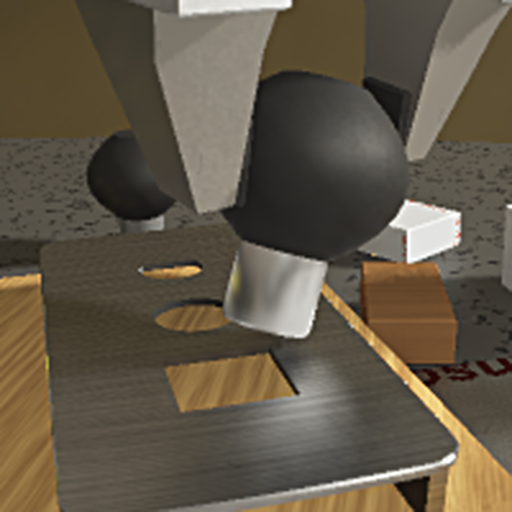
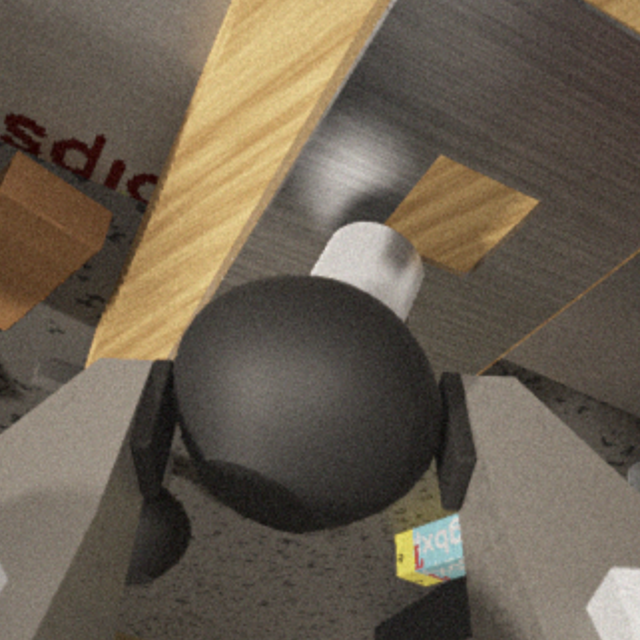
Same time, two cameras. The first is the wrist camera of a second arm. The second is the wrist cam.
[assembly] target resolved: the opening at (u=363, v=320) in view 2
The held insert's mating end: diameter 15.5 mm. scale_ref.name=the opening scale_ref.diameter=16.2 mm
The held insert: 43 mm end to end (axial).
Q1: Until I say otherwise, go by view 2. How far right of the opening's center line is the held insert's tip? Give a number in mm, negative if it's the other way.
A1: +2.5
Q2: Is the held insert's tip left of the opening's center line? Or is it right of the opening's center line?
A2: right
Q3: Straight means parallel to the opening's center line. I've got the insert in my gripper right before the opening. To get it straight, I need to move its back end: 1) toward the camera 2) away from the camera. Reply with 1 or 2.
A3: 2
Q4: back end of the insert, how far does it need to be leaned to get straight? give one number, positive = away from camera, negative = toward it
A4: +2°
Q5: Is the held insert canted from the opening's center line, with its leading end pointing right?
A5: yes
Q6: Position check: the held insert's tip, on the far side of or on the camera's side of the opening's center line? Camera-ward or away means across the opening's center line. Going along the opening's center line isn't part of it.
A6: camera's side
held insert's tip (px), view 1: [264, 324]
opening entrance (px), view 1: [195, 313]
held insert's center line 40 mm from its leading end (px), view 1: [322, 97]
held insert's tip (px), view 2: [376, 259]
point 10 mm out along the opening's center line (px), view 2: [364, 365]
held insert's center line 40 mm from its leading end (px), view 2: [264, 479]
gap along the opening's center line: 4.3 mm
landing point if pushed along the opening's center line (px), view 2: [376, 239]
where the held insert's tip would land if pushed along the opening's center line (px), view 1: [265, 347]
